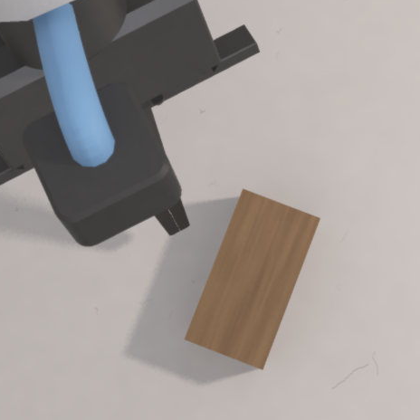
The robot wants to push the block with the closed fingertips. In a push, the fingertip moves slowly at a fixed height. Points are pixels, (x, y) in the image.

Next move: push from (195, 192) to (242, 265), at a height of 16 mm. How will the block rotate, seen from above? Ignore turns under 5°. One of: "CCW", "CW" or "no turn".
CW
